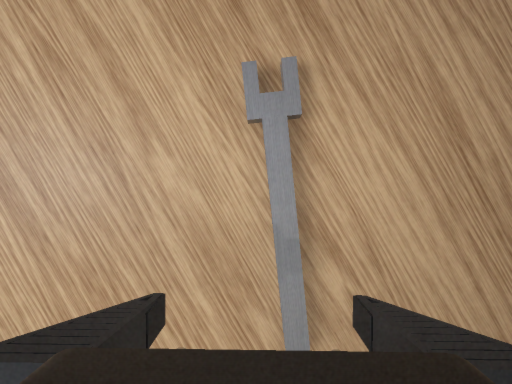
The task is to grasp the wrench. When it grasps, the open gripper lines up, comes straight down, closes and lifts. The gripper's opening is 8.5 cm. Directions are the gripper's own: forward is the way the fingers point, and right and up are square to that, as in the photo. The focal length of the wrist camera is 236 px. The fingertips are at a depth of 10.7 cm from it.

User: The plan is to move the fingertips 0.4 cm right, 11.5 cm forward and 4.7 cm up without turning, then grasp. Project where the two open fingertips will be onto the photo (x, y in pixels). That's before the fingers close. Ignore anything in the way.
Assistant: [218, 195] and [308, 195]

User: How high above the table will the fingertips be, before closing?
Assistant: 0.6 cm

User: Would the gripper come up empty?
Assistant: No
